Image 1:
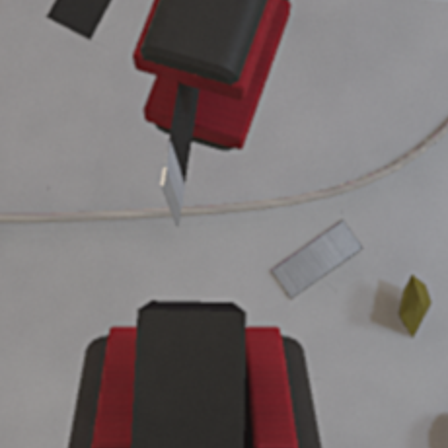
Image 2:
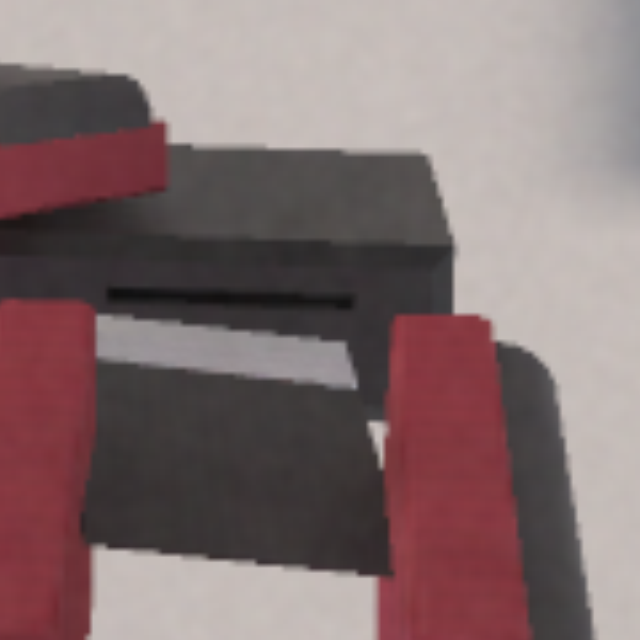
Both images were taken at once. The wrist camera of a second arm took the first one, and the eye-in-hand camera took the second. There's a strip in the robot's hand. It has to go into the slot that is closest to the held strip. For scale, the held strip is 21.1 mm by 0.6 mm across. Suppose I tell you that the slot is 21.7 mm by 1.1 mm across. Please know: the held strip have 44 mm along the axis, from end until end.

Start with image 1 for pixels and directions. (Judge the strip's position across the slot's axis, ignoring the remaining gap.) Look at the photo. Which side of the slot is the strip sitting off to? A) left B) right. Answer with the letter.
A
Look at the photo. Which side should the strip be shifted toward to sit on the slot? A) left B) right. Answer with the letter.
B
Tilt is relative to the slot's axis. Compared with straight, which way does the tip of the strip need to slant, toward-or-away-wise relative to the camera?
Away from the camera
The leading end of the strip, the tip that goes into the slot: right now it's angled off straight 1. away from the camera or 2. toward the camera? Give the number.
2
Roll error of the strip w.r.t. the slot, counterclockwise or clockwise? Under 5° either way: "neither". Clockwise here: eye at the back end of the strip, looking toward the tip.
Clockwise
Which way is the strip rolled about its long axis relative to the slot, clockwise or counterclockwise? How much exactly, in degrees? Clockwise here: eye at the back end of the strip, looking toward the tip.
Clockwise, 6.1°
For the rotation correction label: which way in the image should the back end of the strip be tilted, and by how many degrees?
Left, 6.4°
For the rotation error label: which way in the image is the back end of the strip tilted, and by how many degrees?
Right, 6.4°
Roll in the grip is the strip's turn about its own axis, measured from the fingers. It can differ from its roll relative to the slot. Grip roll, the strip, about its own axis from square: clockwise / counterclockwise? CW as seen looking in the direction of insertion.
Clockwise
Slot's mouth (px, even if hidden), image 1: [187, 363]
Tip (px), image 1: [170, 207]
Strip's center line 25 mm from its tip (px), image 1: [187, 103]
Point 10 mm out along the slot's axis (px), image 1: [188, 315]
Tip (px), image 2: [209, 330]
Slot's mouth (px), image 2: [230, 298]
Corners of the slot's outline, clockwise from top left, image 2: [109, 288], [352, 297], [352, 309], [108, 300]
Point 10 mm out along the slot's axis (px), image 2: [228, 323]
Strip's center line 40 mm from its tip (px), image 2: [245, 535]
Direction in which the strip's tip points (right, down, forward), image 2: [-0.06, -0.28, 0.96]
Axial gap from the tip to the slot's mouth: 33.1 mm
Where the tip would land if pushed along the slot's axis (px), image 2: [219, 247]
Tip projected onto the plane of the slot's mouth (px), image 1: [164, 362]
